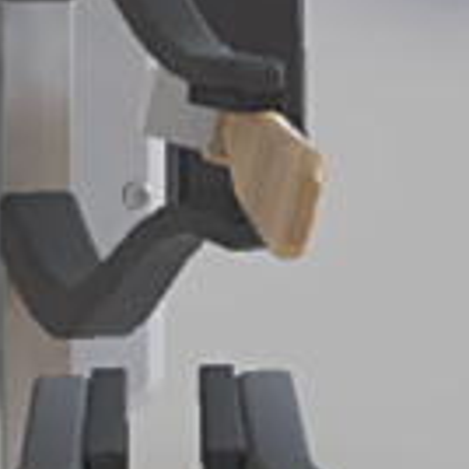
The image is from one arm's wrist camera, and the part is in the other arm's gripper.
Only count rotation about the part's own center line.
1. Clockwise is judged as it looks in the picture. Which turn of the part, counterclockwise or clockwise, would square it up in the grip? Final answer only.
Counterclockwise
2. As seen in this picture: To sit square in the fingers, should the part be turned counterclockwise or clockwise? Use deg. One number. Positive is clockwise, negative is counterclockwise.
-14
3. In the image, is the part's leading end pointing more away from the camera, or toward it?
Toward
